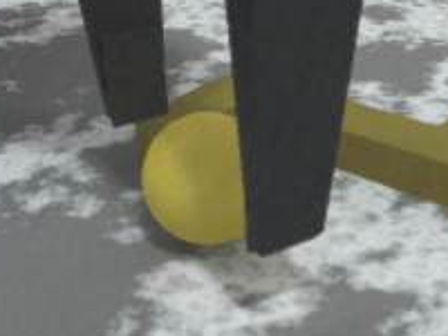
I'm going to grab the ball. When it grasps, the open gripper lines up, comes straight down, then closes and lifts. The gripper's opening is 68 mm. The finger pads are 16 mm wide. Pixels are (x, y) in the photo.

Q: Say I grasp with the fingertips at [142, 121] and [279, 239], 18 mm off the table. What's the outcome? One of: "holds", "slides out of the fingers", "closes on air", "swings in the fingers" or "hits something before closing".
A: holds
